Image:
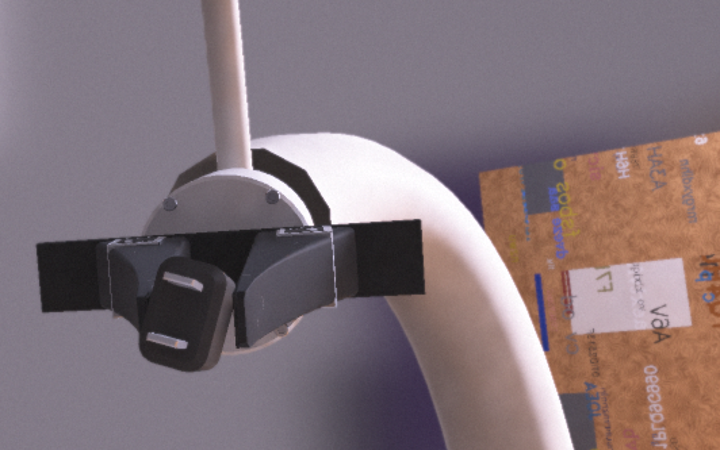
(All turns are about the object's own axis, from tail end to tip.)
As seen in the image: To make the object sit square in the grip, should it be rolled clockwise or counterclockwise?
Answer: counterclockwise
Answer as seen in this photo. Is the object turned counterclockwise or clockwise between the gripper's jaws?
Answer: clockwise
